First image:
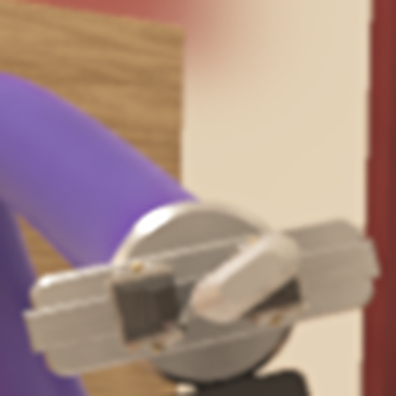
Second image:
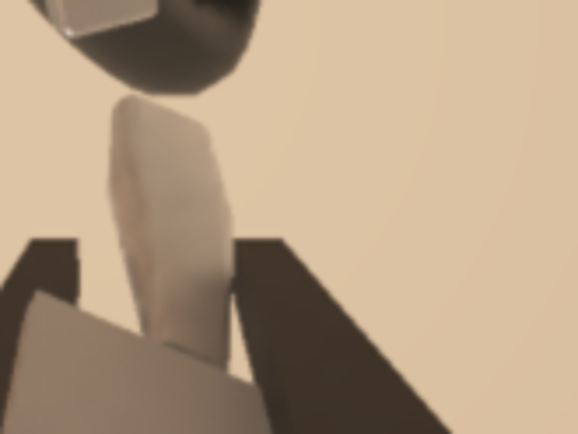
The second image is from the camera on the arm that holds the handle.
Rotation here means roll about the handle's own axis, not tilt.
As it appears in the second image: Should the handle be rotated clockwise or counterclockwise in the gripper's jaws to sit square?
counterclockwise

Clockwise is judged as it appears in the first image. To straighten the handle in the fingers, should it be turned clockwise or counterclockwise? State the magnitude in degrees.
24° clockwise

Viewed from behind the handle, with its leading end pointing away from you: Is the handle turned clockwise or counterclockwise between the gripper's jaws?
clockwise
